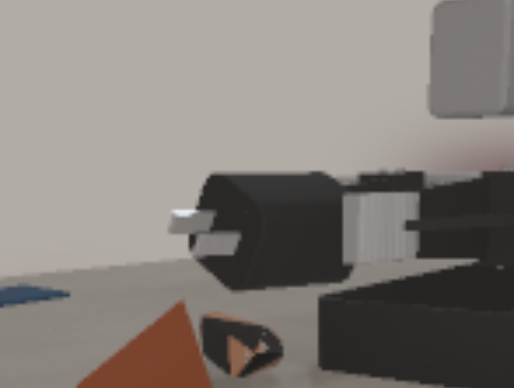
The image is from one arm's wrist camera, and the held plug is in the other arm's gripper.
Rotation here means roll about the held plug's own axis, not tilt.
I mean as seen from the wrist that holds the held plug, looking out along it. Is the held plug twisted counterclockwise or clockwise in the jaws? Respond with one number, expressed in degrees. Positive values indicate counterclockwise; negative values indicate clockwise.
27.1
